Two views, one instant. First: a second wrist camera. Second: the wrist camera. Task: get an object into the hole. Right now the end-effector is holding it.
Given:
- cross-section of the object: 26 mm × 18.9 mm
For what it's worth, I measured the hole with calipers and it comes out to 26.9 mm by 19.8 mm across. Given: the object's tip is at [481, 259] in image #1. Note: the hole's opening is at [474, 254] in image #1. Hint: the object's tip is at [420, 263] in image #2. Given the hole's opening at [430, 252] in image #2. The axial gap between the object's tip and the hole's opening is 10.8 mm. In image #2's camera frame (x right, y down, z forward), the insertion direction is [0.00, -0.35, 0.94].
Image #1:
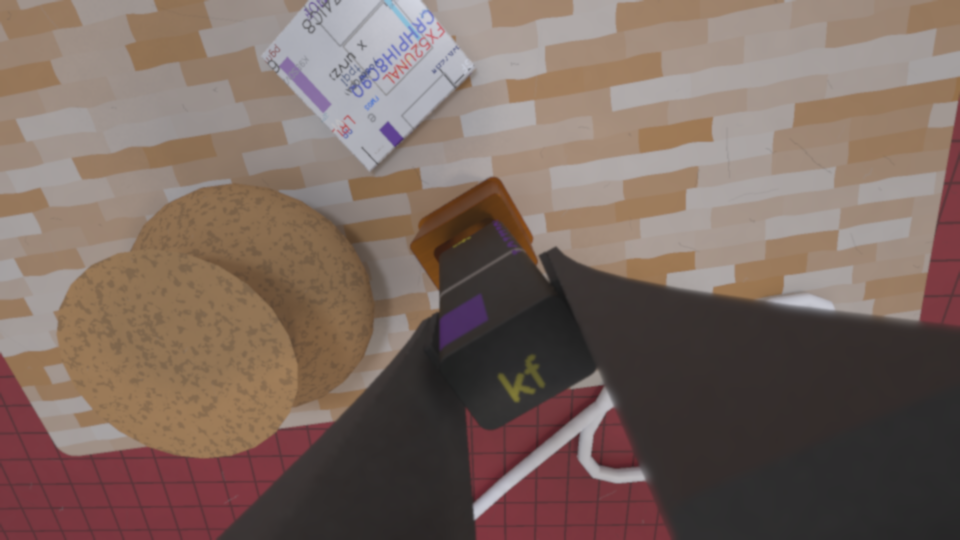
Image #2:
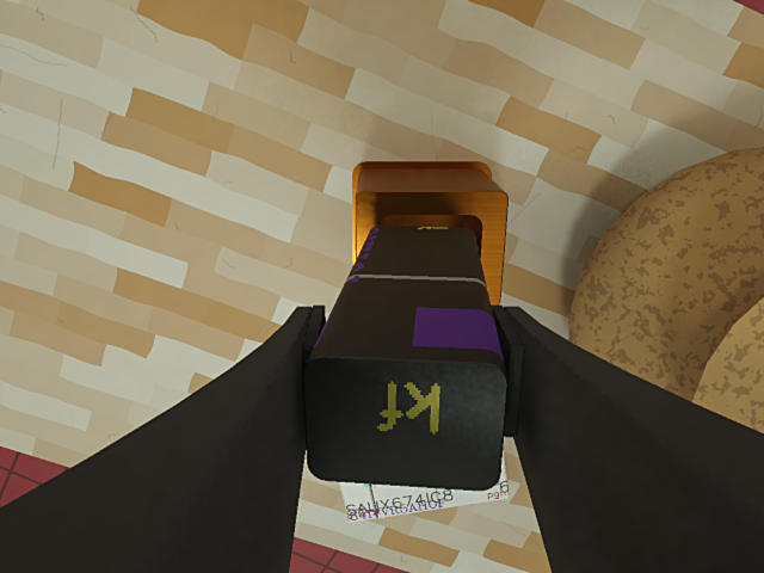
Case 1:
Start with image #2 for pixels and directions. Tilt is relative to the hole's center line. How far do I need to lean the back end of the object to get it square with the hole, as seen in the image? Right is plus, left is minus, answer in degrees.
5.3°
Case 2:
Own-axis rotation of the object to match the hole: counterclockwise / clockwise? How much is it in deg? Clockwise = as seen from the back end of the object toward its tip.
0.0°
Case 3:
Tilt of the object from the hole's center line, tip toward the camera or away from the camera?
away
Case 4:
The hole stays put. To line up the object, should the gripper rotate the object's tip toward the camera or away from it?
Rotate the tip 3.0° toward the camera.
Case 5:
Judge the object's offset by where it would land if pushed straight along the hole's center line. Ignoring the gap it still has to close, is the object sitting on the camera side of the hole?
Yes
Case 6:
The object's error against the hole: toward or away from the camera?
Toward
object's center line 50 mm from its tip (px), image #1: [501, 314]
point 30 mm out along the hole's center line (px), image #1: [472, 282]
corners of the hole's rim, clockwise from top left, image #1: [430, 250], [491, 214], [518, 258], [457, 292]
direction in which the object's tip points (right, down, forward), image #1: [-0.09, -0.29, 0.95]
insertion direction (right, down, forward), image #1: [0.01, -0.32, 0.95]
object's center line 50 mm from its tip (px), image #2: [411, 347]
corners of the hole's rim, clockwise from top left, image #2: [379, 215], [483, 215], [478, 287], [379, 287]
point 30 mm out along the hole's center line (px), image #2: [442, 291]
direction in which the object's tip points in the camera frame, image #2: [0.10, -0.32, 0.94]
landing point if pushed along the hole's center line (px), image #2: [417, 251]
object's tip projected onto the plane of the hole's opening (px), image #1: [481, 250]
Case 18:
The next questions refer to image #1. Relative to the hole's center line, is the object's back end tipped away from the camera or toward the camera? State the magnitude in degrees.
toward, 2.1°
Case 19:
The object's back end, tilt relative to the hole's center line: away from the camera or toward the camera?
toward
